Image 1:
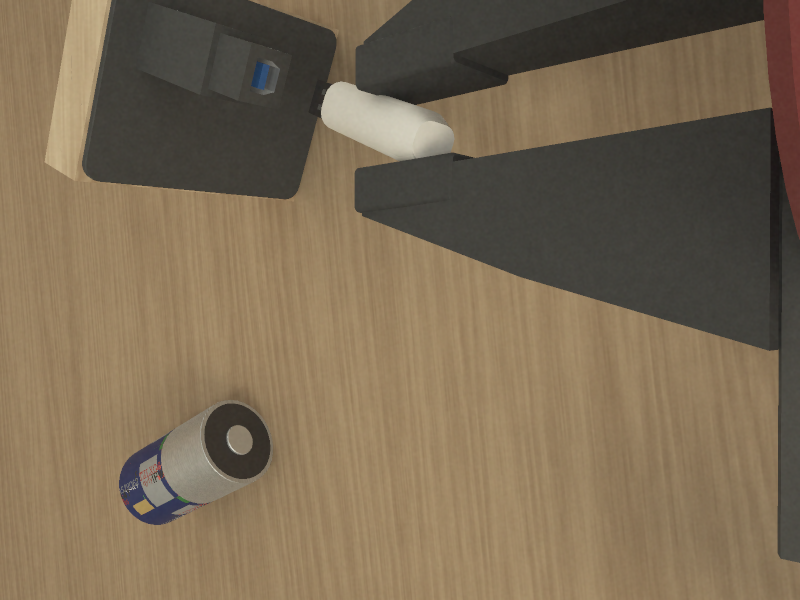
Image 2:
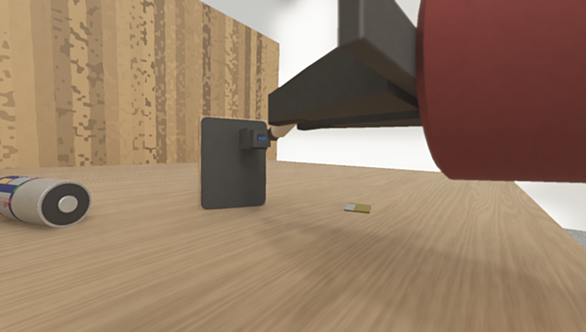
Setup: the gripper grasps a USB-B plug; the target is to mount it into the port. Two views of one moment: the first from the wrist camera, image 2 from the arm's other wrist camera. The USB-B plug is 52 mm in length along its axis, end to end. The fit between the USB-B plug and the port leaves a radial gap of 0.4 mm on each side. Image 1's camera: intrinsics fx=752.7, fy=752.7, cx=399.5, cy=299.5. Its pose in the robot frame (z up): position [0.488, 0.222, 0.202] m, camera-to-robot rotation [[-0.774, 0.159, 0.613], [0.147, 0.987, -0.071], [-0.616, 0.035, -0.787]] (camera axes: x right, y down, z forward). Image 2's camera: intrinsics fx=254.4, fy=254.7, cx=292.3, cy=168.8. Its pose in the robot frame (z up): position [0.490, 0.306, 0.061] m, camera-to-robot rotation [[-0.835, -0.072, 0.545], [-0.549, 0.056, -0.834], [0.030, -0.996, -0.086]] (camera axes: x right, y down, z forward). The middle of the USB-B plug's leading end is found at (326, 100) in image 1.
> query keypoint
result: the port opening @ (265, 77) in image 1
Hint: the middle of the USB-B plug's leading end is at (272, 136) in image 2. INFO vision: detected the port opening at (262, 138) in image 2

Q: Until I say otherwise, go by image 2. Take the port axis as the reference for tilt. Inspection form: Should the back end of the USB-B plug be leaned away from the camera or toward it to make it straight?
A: The back end should be leaned 3° toward the camera.

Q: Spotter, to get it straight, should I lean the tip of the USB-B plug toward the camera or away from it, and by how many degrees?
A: Away from the camera, 3°

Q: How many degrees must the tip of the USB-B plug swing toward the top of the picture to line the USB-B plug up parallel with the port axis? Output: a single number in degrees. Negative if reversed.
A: +21

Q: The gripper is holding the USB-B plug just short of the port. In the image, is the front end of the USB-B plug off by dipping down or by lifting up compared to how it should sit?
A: down
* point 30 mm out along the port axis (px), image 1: (345, 106)
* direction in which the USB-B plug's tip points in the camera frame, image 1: [-0.46, -0.37, 0.81]
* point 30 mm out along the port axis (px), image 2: (275, 137)
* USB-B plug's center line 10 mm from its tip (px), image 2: (277, 130)
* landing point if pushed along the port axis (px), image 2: (262, 137)
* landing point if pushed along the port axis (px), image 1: (262, 77)
